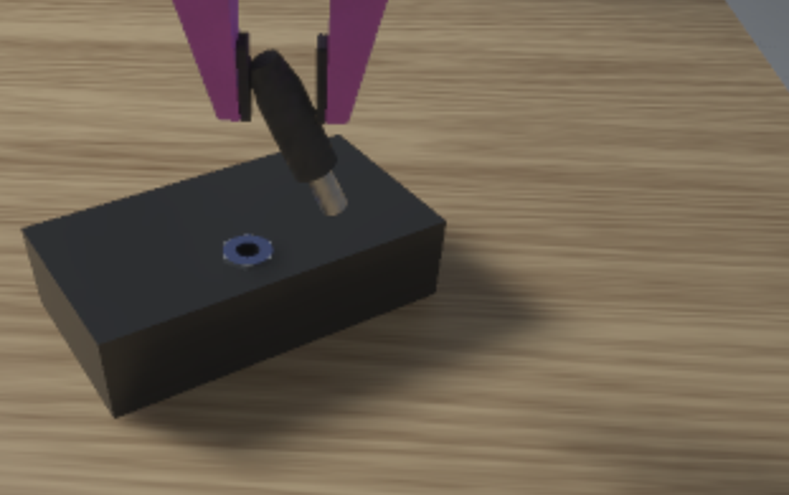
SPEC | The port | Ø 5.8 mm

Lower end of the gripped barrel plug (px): [336, 210]
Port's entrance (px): [247, 249]
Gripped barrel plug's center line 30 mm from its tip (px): [274, 83]
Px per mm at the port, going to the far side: 2.6
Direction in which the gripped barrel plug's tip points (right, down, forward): [0.41, 0.59, 0.69]
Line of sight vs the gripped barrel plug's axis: 59 deg
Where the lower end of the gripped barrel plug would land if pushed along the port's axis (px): [333, 273]
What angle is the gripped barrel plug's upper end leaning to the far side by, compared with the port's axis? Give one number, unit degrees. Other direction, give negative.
-1
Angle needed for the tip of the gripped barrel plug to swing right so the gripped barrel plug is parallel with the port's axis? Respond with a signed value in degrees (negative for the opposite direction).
-25
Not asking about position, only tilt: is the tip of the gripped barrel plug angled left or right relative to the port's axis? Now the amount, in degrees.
Right, 25 deg
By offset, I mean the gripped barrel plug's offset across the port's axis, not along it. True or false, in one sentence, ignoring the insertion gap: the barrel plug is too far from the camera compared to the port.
False, it is not too far from the camera.
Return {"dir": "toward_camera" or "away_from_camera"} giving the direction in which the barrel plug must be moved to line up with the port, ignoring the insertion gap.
{"dir": "away_from_camera"}
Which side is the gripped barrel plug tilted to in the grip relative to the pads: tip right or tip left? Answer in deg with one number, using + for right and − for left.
25
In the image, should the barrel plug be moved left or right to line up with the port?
Left
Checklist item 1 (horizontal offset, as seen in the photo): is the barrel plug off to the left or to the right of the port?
Right
